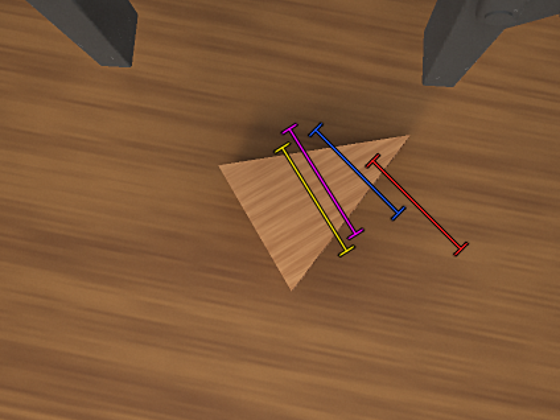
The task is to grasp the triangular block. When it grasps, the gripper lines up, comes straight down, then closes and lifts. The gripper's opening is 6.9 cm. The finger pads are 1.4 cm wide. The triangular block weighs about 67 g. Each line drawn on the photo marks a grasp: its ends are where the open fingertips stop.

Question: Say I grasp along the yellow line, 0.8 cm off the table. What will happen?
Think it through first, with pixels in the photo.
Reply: Open fingertips: [282, 147] and [346, 251]
Way in: clear.
The fingers overlap it by 2.2 cm from their tips.
Width at the pads: 5.2 cm
Once gripped, the pads press on it about 20° from head-on.
Weight: about 67 g
Center of mass: [307, 199], 0.4 cm horizontally from the middle of where it's gripped
The pads can hold that.
Answer: It's held firmly, and lifts cleanly.
